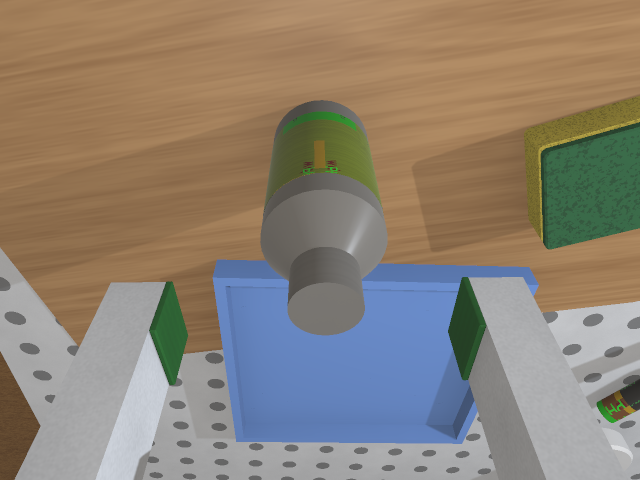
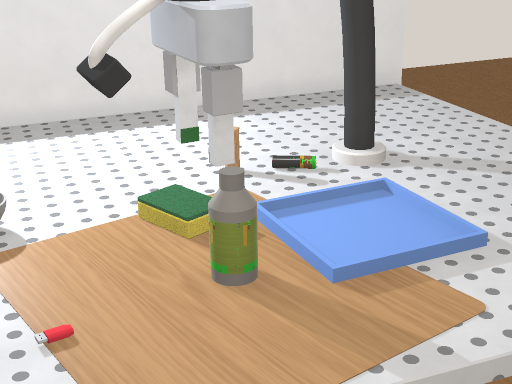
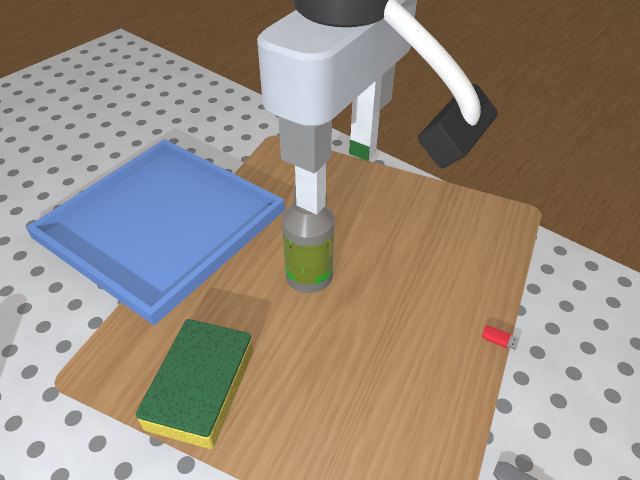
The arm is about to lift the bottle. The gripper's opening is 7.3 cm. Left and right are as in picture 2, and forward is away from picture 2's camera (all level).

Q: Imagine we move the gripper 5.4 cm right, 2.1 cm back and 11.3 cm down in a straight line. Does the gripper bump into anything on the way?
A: Yes.
